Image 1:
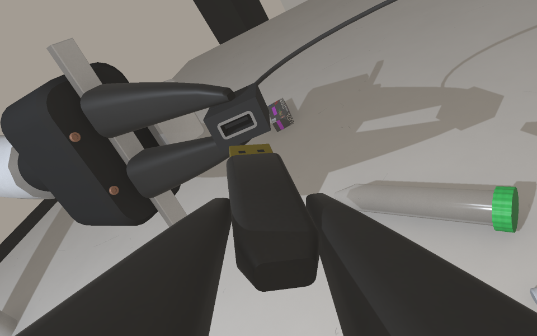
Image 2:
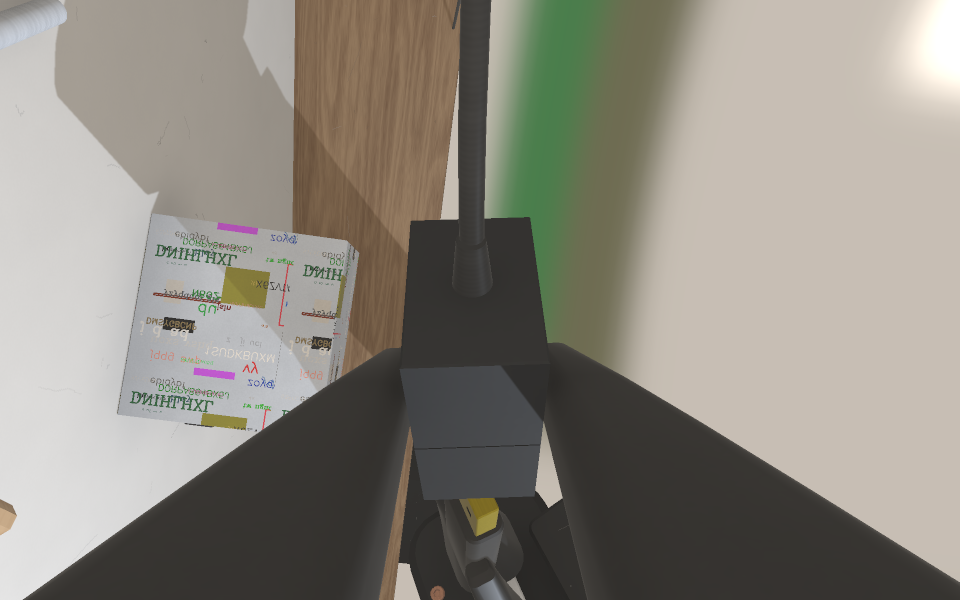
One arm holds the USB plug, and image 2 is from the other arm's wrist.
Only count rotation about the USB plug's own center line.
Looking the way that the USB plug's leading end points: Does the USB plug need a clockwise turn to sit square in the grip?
No
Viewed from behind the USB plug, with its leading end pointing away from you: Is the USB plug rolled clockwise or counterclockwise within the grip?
Clockwise
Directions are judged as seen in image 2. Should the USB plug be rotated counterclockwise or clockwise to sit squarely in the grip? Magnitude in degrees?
Clockwise, 2°
